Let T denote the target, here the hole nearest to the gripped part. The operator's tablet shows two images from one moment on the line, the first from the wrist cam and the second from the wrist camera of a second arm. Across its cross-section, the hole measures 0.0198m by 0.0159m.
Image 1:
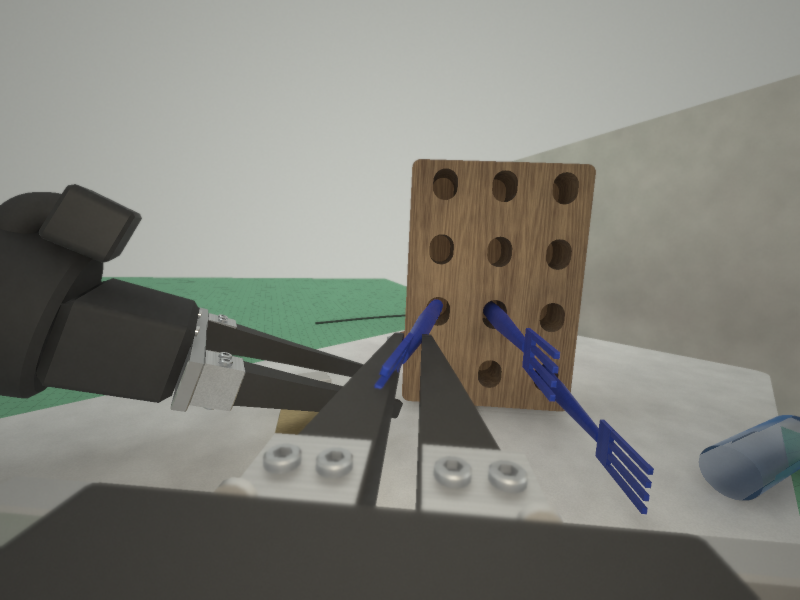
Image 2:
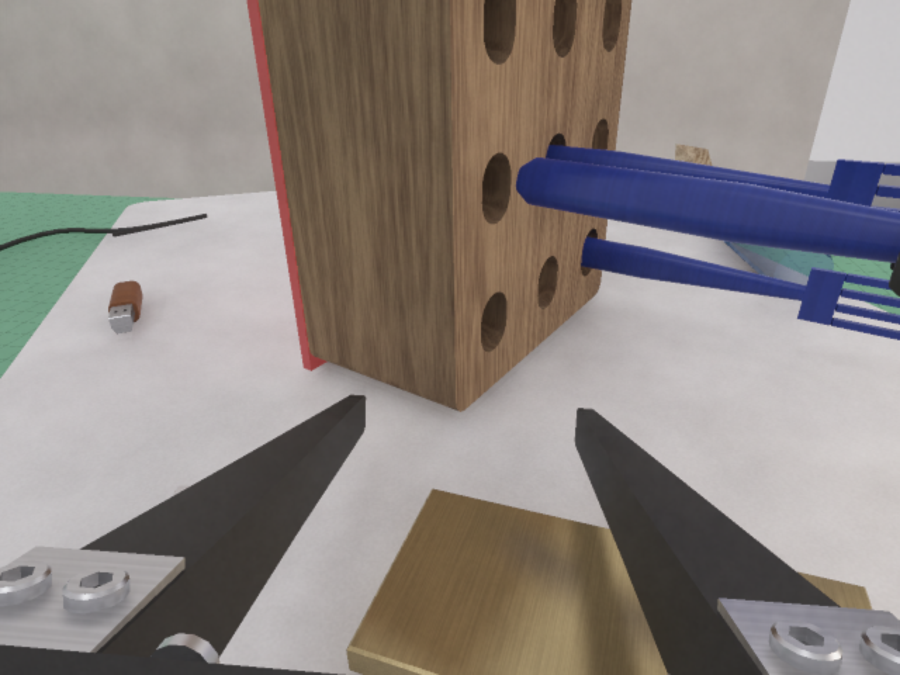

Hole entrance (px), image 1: x=438, y=311
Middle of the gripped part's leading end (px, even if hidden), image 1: x=435, y=307
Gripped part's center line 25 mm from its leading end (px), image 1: x=431, y=314
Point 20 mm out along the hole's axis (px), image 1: x=439, y=317
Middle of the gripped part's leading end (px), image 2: x=522, y=179
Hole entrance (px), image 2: x=496, y=189
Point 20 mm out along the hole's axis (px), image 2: x=562, y=198
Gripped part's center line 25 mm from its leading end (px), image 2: x=606, y=192
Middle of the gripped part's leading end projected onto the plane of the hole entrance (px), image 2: x=493, y=175
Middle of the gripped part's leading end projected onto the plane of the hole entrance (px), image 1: x=435, y=305
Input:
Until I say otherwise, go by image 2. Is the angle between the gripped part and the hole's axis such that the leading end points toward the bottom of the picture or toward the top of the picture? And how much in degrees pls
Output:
1.3° up
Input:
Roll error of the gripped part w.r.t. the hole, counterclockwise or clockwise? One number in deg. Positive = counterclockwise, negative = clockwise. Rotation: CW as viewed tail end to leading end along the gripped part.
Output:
-19.2
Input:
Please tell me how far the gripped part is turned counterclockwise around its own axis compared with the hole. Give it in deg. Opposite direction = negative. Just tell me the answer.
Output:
-19.2
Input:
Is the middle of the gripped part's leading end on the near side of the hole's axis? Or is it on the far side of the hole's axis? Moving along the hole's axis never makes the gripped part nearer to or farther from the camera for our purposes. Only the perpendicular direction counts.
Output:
Near side
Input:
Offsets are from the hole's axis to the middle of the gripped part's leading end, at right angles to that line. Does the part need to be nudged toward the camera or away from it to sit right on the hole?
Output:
Away from it
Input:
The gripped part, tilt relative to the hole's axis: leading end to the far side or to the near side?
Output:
Far side
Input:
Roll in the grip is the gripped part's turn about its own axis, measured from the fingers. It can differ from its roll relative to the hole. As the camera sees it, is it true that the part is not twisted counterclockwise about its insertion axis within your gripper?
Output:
Yes
